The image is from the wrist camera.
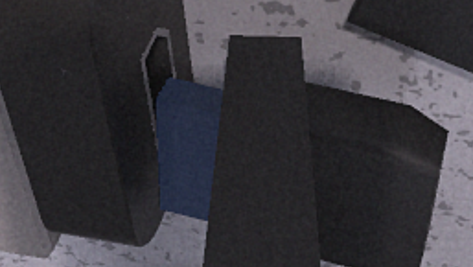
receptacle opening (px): (163, 94)
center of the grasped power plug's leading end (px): (167, 137)
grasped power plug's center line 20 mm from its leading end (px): (294, 168)
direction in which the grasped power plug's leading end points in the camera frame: [-0.96, -0.21, 0.16]
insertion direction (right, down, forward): [-0.98, -0.13, 0.16]
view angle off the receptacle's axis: 72.6°
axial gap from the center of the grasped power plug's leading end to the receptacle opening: 2.7 mm
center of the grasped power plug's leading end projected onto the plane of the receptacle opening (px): (150, 135)

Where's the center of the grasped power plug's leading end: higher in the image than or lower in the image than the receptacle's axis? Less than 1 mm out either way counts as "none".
lower

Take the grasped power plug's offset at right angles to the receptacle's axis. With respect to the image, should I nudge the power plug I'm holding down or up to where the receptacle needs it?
up

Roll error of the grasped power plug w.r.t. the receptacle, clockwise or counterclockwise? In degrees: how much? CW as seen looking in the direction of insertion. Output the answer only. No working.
5.6° clockwise

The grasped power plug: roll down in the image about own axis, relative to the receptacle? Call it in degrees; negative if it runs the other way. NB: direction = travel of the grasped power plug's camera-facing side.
-5.6

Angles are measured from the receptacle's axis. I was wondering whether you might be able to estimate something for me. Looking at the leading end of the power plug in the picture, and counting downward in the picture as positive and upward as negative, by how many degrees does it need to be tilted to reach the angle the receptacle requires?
+4.7°

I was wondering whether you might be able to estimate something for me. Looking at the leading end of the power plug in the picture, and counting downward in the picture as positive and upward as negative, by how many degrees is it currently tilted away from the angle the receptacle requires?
-4.7°
